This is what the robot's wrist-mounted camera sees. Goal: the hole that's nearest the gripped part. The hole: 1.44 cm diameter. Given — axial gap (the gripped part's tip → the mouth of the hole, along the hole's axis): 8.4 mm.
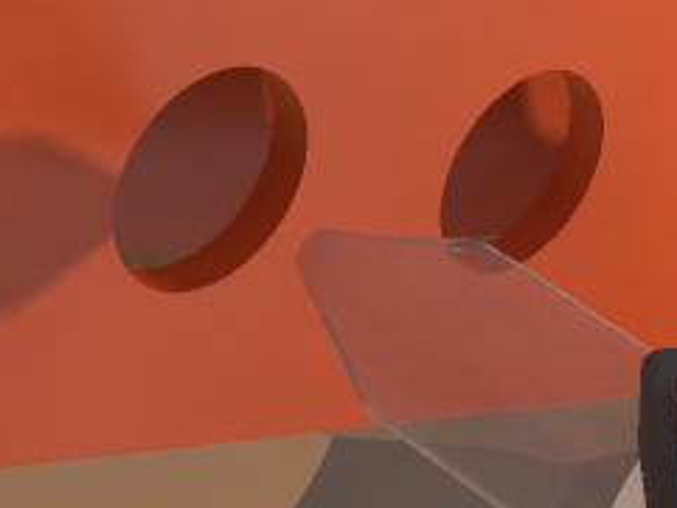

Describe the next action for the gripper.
It's lined up and straight, so slide it straight in.
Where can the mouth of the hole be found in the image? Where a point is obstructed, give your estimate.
[212, 181]
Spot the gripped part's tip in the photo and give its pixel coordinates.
[314, 251]
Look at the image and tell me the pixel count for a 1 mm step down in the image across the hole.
17.4
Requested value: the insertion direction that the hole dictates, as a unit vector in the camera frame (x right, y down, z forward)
[-0.66, -0.49, 0.57]
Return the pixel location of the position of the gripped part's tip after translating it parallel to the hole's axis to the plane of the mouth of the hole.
[220, 187]
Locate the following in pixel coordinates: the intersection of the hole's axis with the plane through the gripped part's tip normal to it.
[306, 245]
